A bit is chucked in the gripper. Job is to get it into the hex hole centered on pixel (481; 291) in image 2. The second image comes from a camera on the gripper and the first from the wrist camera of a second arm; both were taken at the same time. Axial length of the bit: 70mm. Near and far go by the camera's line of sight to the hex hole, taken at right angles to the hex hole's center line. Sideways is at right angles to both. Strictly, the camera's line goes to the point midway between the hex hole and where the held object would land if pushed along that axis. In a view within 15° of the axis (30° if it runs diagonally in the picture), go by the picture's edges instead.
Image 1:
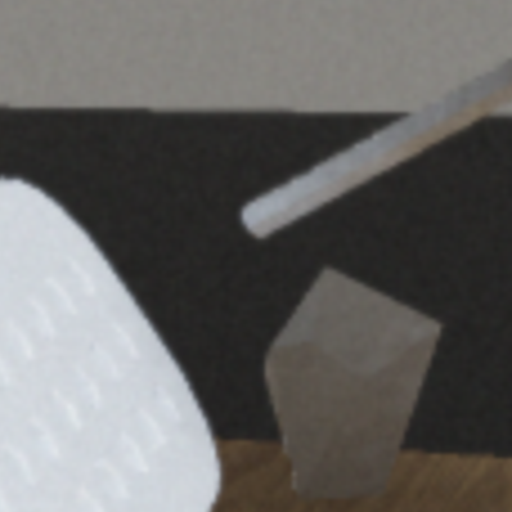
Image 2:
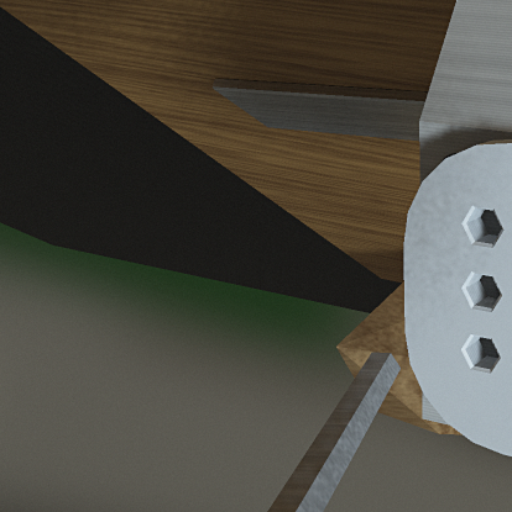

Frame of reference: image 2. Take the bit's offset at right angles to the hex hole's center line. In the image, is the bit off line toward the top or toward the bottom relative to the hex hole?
Toward the bottom
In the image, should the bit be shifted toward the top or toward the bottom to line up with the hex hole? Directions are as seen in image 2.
Toward the top
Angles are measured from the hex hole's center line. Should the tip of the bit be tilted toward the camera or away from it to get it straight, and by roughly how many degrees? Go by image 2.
Toward the camera, 18°
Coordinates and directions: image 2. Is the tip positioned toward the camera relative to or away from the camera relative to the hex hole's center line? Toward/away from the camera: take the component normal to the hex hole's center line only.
Away
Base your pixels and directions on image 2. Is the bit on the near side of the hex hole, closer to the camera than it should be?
No
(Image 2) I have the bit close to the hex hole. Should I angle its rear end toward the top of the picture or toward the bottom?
Top
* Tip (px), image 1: (252, 221)
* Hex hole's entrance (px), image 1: (123, 342)
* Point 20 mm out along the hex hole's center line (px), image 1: (264, 249)
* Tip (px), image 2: (382, 367)
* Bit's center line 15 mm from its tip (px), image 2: (348, 424)
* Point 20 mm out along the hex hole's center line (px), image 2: (397, 343)
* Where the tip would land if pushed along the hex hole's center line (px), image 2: (468, 312)
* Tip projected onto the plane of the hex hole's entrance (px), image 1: (111, 315)
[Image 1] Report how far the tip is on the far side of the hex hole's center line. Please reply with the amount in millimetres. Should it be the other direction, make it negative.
+1.6
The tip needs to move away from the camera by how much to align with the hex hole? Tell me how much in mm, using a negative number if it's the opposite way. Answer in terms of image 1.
-1.6
